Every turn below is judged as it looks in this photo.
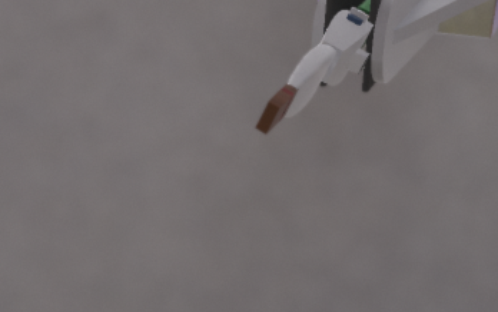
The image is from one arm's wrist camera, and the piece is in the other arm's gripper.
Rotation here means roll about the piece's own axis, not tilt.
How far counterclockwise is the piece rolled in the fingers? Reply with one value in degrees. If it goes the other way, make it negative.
-22.9
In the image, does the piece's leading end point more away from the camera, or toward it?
Toward
